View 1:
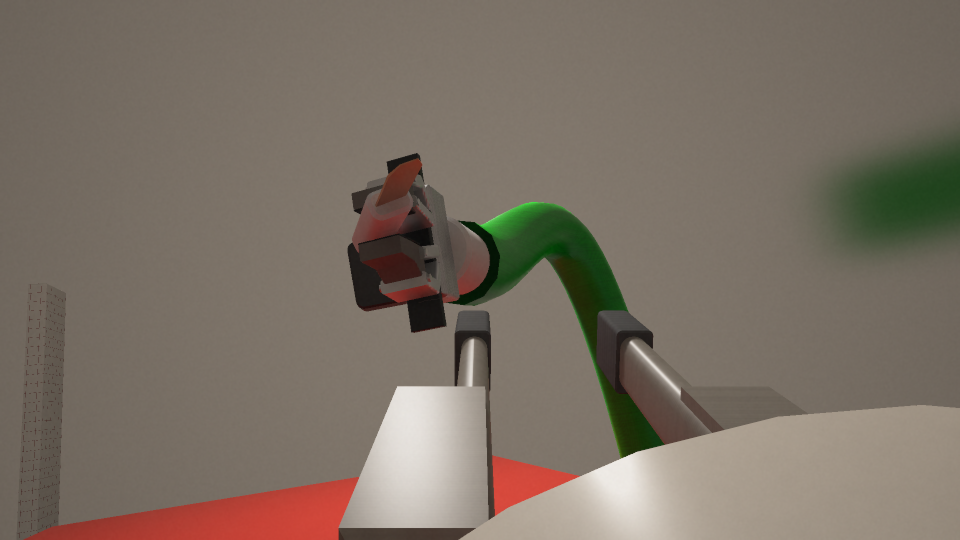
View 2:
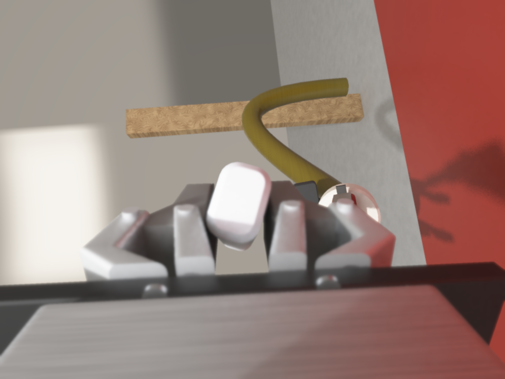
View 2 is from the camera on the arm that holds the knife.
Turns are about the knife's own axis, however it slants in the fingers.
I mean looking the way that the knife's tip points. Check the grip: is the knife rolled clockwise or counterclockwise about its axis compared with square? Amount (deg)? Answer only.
18 degrees clockwise
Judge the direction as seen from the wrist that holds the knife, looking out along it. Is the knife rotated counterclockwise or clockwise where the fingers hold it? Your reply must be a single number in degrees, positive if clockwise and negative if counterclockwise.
+18
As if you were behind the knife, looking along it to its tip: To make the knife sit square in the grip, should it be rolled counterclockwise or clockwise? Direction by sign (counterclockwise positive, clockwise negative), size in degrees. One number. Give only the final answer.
+18
